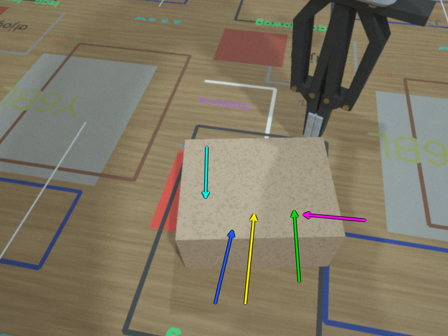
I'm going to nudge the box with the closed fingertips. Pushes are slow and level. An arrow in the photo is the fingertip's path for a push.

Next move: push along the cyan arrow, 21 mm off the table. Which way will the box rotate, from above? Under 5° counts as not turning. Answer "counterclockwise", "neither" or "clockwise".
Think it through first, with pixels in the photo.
The push goes from [206, 147] to [205, 197].
In the photo, it goes mostly down.
The center of mass is at [255, 202].
The push's line passes left of the center of mass.
Pushing down, left of the center of mass, turns it counterclockwise.
Answer: counterclockwise
